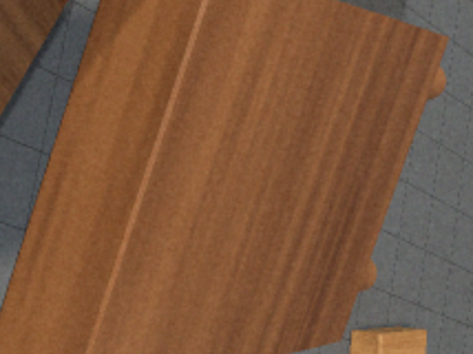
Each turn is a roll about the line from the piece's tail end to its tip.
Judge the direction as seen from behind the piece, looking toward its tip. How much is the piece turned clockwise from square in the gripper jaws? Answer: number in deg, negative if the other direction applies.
19.3
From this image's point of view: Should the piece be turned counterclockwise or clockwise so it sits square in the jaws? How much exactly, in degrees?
19.3° counterclockwise
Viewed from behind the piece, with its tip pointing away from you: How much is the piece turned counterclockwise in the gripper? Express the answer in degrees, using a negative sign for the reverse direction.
-19.3
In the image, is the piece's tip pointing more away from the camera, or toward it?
away
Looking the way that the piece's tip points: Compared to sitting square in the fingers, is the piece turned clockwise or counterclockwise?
clockwise
